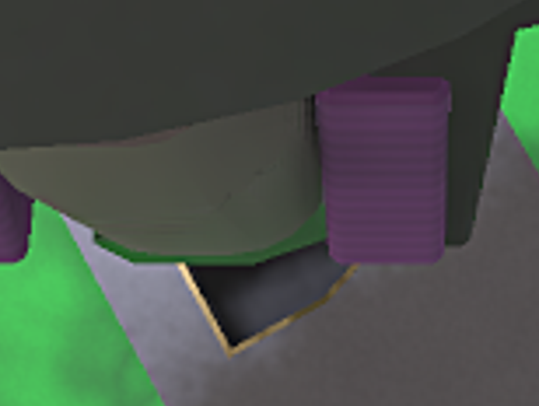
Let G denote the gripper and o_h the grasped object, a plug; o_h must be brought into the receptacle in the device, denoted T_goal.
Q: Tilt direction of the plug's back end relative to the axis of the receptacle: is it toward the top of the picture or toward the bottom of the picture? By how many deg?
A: Down, 1°
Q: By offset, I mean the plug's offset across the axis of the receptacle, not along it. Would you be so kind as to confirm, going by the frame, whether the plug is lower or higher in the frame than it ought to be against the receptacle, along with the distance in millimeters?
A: Higher, 1.3 mm
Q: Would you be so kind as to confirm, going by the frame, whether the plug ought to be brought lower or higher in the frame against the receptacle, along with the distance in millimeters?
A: Lower, 1.3 mm
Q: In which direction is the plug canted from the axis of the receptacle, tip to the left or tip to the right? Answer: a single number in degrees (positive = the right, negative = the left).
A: 4
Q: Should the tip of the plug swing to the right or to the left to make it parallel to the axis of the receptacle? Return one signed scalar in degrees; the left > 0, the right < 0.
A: 4
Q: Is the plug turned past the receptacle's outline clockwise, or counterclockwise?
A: clockwise
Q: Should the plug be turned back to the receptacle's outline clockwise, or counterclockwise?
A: counterclockwise
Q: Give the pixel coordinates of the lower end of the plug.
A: (234, 177)
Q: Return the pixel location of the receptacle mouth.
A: (269, 238)
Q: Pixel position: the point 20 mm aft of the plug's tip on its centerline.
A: (188, 131)
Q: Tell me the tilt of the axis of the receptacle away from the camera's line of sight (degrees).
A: 9°
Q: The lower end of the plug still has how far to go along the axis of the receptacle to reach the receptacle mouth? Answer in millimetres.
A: Can't tell exactly when looking along the axis: about 16 to 34 mm. A side view would settle it.
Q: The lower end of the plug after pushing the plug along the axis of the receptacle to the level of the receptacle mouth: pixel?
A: (259, 223)
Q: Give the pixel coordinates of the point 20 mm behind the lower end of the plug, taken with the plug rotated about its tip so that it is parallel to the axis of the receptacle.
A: (207, 125)
